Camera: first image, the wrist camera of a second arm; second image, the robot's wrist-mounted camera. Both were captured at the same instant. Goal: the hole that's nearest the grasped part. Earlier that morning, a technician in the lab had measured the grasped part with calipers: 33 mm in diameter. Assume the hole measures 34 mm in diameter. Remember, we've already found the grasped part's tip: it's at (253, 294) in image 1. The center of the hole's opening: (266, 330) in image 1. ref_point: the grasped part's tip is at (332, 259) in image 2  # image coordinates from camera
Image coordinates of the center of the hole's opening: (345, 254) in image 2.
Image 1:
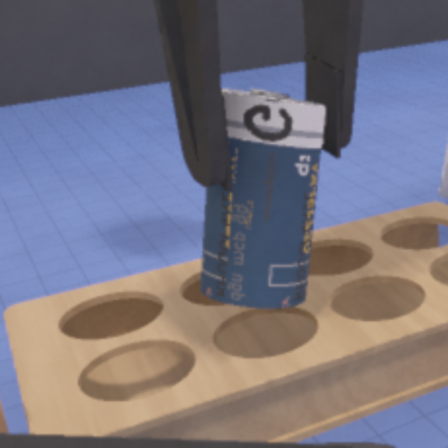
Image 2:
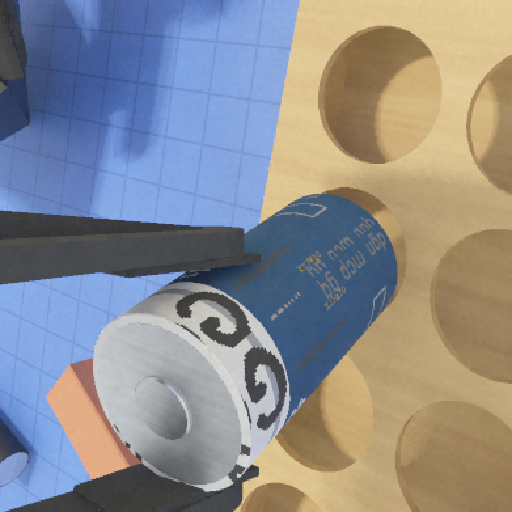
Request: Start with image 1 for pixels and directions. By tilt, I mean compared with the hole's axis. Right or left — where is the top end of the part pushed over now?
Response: It is pushed over to the right.
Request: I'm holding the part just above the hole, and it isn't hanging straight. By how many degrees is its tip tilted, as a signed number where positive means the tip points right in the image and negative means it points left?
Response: -14°
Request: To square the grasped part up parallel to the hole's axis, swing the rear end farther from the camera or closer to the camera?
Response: closer
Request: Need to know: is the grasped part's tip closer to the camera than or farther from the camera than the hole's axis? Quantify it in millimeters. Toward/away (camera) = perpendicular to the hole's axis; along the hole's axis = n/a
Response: 3.1 mm farther
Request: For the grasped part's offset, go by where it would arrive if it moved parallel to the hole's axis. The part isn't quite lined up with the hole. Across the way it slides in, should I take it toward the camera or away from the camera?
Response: toward
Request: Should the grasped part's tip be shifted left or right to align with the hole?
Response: right
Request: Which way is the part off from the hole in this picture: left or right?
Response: left
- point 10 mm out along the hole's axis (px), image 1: (261, 303)
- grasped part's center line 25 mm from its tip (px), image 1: (260, 216)
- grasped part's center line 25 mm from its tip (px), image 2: (278, 307)
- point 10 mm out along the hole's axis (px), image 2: (324, 258)
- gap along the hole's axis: 12.1 mm
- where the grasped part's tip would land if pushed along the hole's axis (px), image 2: (357, 254)
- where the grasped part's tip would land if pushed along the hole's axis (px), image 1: (259, 326)
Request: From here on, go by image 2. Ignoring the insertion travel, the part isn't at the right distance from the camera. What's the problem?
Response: It's too close to the camera.
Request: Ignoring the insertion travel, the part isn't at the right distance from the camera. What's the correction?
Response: Move it farther from the camera.
